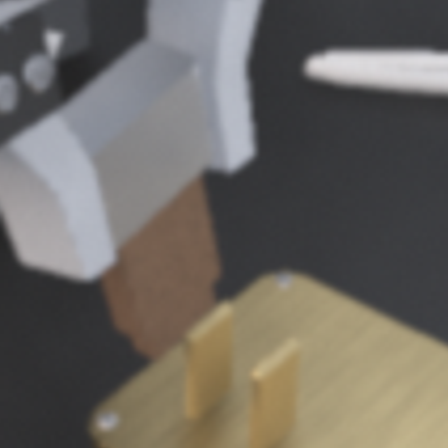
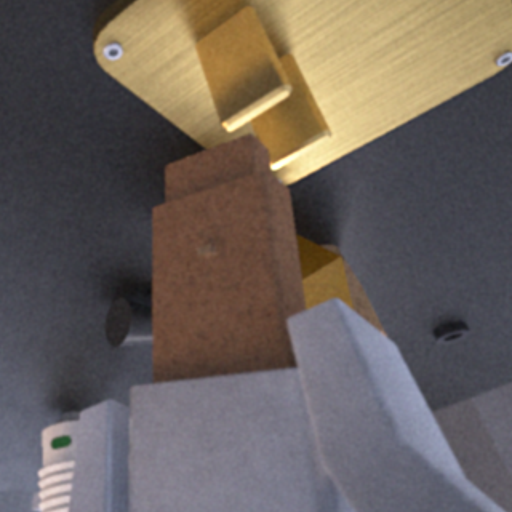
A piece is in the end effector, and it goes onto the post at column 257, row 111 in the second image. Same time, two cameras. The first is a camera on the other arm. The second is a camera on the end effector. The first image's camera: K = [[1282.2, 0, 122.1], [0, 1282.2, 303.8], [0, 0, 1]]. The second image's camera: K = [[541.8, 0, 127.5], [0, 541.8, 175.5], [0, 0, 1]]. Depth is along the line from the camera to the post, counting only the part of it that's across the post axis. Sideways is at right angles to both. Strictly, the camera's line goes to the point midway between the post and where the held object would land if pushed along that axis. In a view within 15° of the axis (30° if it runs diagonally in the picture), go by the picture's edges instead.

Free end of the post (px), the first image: (209, 318)
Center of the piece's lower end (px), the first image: (175, 327)
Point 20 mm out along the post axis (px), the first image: (208, 248)
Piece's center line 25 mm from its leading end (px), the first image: (156, 249)
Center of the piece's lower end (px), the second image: (215, 157)
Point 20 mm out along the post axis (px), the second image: (290, 195)
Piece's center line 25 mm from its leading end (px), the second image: (223, 279)
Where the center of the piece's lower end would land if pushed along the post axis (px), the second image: (210, 139)
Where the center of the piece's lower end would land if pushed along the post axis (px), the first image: (176, 342)

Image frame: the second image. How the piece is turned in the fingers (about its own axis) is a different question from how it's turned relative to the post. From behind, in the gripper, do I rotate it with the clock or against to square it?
against

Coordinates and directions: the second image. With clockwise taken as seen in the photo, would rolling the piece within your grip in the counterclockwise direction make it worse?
No

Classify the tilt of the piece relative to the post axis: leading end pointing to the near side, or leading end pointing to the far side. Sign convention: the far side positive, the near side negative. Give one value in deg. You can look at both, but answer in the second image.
-3.5

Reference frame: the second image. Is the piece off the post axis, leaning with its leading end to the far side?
No

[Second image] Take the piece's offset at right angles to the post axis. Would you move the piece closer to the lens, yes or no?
Yes

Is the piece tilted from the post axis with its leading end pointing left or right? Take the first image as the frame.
Right

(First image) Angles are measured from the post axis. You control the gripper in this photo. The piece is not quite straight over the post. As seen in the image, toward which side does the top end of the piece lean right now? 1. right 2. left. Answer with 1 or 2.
2
